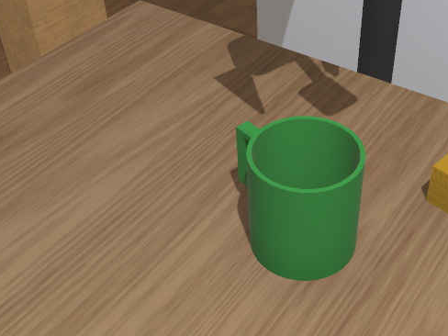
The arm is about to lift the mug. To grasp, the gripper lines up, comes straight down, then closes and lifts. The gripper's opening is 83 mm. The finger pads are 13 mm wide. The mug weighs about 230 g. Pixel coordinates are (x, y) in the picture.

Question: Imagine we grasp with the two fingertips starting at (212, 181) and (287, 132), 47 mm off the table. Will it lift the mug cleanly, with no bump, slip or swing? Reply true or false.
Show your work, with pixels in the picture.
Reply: Way in: clear.
The fingers overlap it by 30 mm from their tips.
Width at the pads: 12 mm
Once gripped, the pads press on it head-on.
Weight: about 230 g
Center of mass: (298, 200), 55 mm horizontally from the middle of where it's gripped
The pads can hold that.
Answer: true
